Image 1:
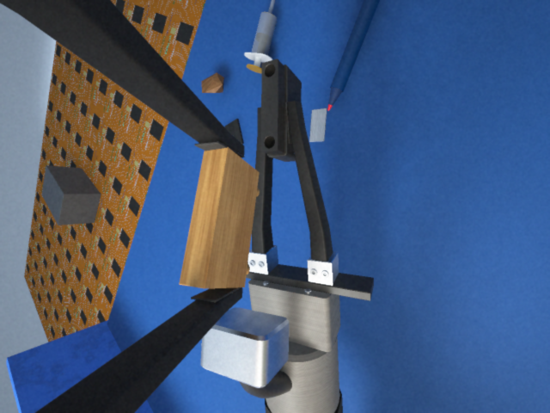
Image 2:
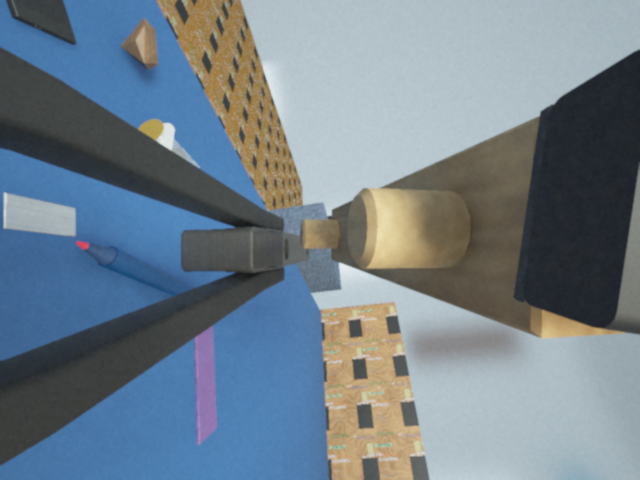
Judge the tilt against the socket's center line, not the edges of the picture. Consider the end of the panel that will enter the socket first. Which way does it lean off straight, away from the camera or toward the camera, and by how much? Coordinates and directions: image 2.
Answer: Toward the camera, 17°

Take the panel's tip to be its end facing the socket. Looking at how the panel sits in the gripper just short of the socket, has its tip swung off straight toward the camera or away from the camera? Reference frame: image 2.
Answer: Its tip has swung 17° toward the camera.

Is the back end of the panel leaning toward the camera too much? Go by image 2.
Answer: No

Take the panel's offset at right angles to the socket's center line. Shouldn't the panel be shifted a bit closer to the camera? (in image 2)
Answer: No

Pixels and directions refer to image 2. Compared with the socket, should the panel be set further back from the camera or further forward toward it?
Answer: Further back

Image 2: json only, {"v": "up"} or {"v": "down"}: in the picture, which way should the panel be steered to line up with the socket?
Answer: {"v": "down"}

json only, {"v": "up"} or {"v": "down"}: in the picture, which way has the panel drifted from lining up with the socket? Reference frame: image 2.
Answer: {"v": "up"}
